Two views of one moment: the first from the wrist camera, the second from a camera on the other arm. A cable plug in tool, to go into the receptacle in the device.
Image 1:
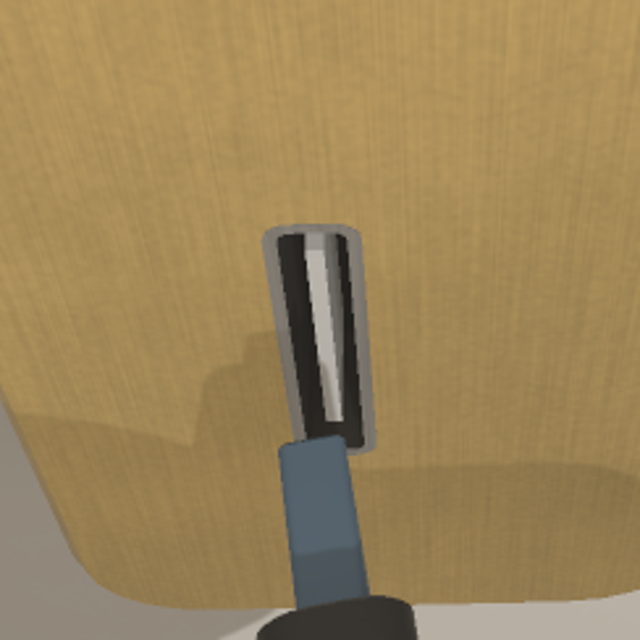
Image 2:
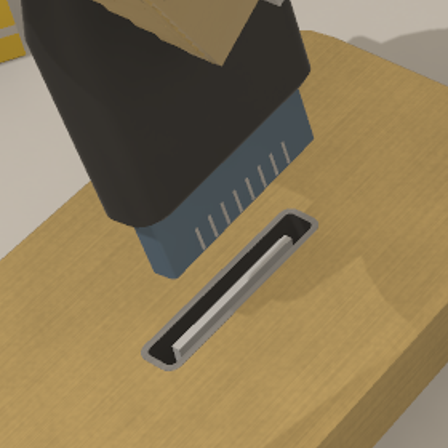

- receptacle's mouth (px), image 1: (324, 352)
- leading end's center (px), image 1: (330, 539)
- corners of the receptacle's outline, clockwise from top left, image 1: (275, 233), (346, 231), (365, 448), (307, 450)
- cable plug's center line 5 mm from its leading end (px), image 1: (340, 612)
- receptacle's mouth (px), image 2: (232, 286)
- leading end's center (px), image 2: (236, 203)
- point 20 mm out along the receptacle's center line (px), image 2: (204, 179)
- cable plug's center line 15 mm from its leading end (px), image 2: (201, 111)
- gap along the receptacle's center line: 11.7 mm
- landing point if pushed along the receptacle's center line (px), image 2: (251, 264)
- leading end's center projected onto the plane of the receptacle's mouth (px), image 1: (333, 383)
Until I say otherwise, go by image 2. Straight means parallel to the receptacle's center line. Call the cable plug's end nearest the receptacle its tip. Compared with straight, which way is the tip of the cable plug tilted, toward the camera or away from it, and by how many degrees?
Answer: Toward the camera, 6°
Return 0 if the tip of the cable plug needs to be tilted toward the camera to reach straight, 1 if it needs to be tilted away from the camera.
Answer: 1
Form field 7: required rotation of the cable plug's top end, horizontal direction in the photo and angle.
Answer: Right, 6°
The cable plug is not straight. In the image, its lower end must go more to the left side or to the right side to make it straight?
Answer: left
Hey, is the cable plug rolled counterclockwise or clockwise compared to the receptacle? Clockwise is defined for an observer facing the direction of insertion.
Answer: counterclockwise
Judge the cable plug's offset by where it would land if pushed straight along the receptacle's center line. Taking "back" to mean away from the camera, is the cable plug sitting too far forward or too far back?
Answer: too far back
